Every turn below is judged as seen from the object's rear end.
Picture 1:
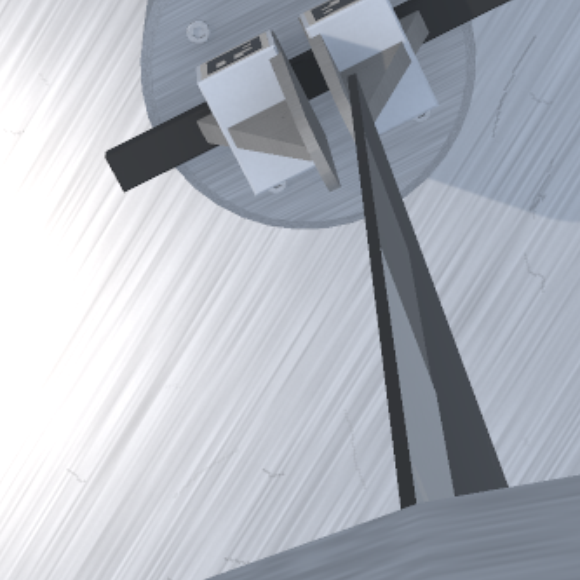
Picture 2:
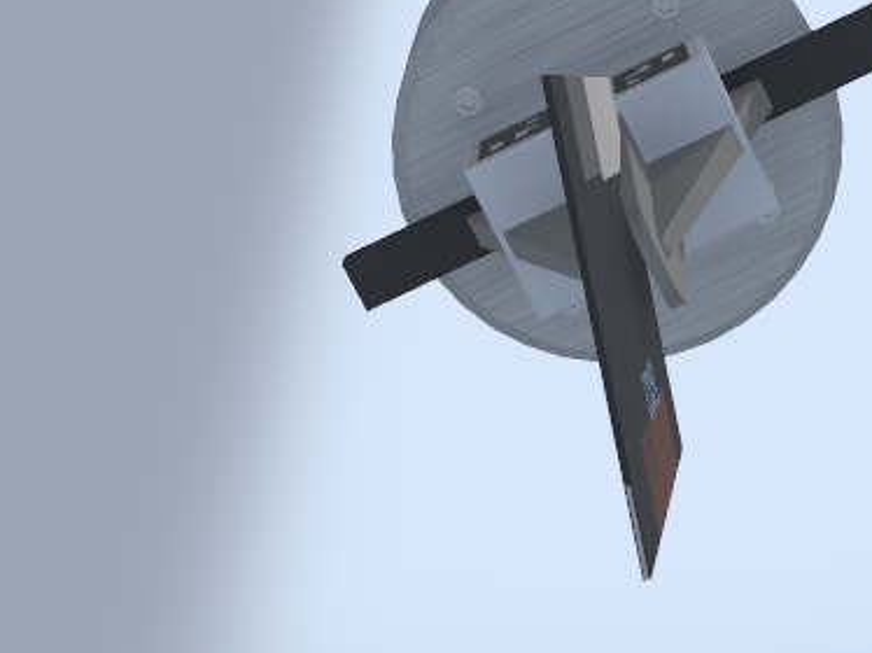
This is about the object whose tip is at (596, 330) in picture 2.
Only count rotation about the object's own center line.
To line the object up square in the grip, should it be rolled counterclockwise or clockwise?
clockwise
